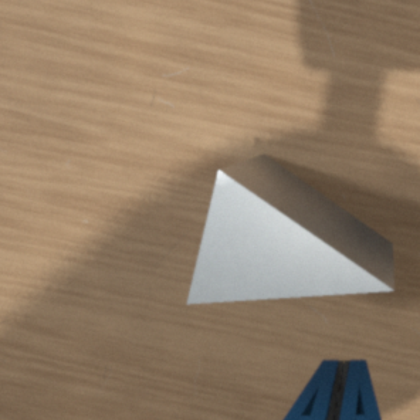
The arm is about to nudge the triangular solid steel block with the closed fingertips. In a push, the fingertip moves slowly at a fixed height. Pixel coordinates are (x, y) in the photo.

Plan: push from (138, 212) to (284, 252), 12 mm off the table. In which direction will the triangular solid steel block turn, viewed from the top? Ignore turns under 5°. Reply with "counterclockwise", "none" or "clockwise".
counterclockwise
